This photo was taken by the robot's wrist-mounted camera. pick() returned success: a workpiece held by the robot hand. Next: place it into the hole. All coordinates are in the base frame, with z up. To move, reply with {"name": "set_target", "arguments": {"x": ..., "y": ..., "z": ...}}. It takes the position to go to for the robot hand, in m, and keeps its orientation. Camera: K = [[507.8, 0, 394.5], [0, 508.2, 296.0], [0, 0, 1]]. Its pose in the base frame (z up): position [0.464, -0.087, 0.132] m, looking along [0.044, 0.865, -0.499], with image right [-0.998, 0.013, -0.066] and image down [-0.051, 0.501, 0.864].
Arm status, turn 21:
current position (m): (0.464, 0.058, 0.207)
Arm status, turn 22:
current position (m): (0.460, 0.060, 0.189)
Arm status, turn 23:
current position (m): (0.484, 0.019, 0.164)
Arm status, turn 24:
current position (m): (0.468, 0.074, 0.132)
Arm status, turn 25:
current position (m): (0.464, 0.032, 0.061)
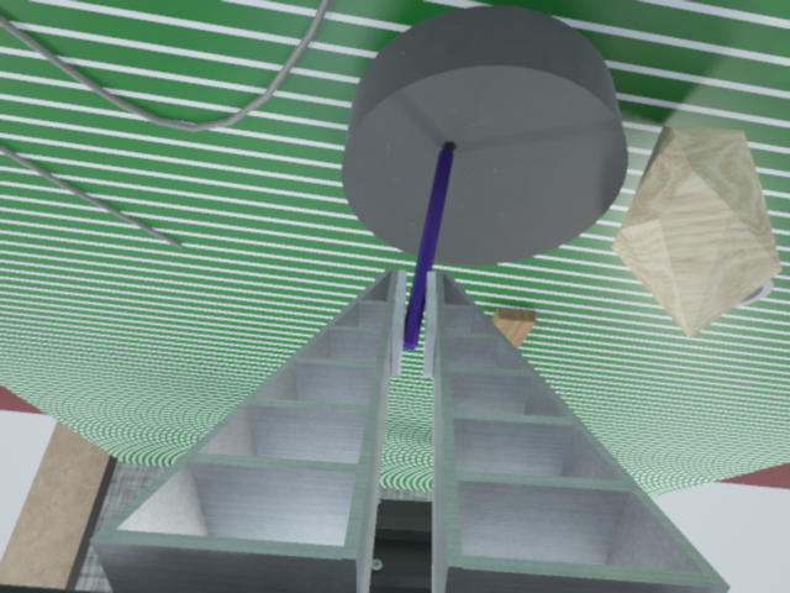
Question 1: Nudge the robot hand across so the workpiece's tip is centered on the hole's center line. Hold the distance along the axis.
{"name": "set_target", "arguments": {"x": 0.463, "y": 0.031, "z": 0.061}}

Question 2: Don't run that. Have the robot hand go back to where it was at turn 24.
{"name": "set_target", "arguments": {"x": 0.468, "y": 0.074, "z": 0.132}}
